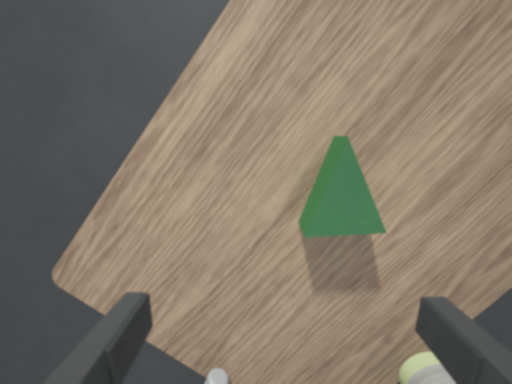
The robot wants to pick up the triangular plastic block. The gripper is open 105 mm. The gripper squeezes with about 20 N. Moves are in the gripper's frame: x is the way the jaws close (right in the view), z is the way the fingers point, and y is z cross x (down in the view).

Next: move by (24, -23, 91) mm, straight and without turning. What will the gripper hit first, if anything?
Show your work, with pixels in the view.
Path of the gripper's tip: (283, 311) to (305, 196)
Height above the table: 143 mm to 52 mm
Nothing is in the way.
Answer: Nothing

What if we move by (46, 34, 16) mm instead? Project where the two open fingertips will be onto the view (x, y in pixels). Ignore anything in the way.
(265, 347) and (482, 351)

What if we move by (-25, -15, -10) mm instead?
(66, 291) and (368, 295)

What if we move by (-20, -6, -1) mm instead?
(97, 295) and (367, 299)

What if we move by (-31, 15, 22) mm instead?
(110, 303) and (321, 306)
